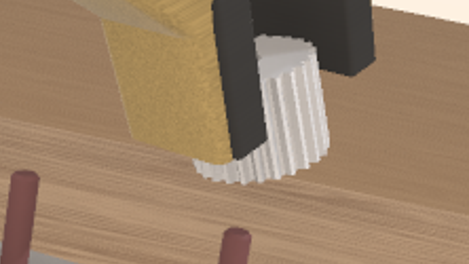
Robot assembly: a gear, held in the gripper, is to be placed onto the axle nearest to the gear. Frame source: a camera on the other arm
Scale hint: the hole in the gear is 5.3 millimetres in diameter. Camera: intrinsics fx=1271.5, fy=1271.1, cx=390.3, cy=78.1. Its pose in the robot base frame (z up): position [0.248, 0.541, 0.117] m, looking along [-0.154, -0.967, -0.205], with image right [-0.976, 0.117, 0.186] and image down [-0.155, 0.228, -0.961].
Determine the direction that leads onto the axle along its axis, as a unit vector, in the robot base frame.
[0.00, 0.00, -1.00]
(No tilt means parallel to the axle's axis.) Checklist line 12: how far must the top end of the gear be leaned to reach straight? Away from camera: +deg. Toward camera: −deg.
9°
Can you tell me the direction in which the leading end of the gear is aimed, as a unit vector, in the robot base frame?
[-0.32, -0.13, -0.94]
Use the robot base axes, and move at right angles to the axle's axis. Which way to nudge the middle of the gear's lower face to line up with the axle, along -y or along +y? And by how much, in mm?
+y, 0.6 mm
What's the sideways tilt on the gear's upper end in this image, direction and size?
Left, 18°
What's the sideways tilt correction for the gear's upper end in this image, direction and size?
Right, 18°
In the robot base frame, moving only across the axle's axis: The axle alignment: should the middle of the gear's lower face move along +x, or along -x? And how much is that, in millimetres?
+x, 1.8 mm
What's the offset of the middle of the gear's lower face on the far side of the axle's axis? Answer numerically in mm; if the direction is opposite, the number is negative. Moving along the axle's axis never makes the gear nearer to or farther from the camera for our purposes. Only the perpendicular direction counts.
+0.7
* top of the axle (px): [238, 231]
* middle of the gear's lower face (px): [262, 153]
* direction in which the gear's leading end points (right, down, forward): [0.12, 0.92, 0.37]
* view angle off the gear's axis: 66 deg
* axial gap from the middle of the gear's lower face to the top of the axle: 14.6 mm
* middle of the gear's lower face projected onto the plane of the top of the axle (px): [248, 231]
